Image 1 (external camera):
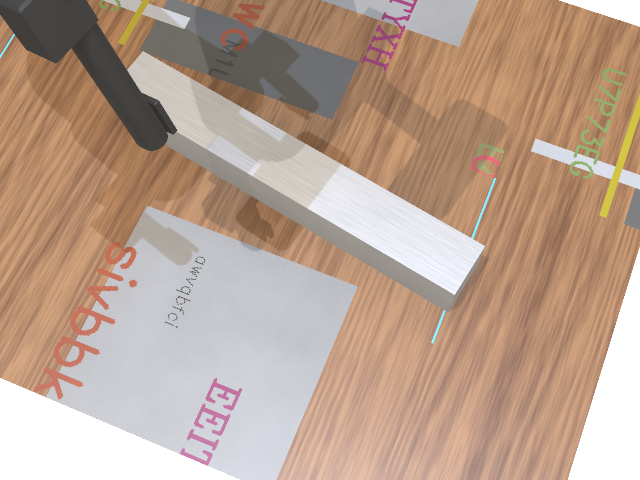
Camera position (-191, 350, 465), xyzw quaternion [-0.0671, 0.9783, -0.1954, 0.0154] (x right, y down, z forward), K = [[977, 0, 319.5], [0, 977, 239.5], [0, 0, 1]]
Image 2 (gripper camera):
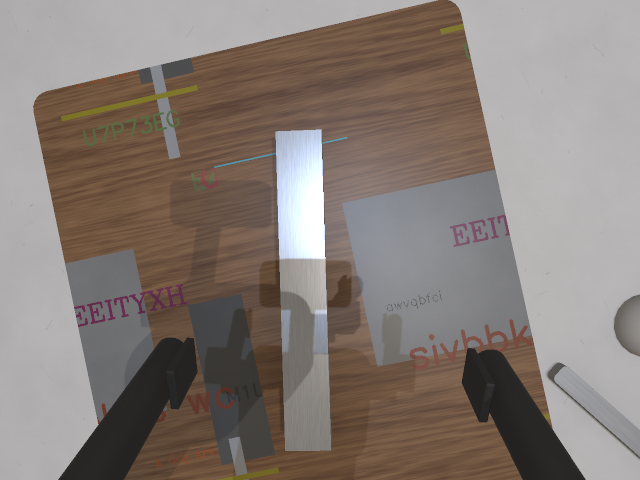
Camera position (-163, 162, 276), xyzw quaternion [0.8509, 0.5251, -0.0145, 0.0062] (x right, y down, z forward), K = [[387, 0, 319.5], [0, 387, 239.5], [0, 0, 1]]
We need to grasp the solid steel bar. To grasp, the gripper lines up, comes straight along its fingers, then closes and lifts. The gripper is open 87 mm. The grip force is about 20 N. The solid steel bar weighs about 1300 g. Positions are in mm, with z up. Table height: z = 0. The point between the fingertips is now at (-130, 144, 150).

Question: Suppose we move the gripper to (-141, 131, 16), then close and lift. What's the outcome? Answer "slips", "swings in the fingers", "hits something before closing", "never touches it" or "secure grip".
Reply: secure grip
